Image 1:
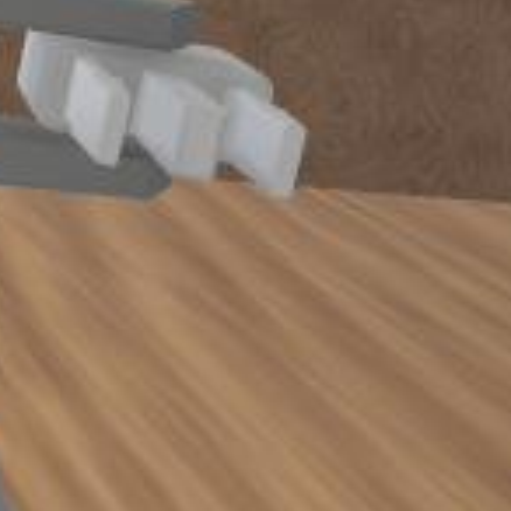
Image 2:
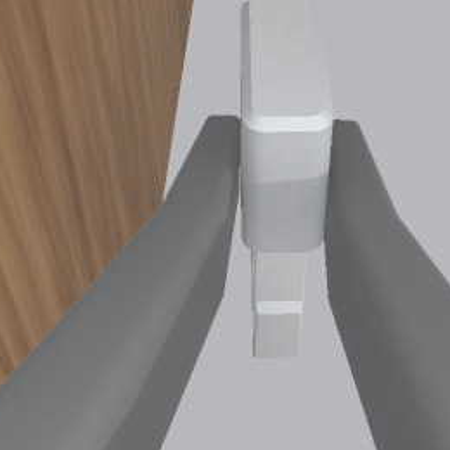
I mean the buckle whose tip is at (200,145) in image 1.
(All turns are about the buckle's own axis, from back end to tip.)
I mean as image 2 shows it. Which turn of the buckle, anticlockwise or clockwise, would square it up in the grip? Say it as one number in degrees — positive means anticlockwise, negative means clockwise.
-4.3
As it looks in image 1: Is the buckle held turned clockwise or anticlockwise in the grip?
Clockwise
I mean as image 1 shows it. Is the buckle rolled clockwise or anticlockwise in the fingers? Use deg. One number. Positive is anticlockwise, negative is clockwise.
-4.3
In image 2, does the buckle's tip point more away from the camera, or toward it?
Away
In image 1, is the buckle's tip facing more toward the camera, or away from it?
Toward
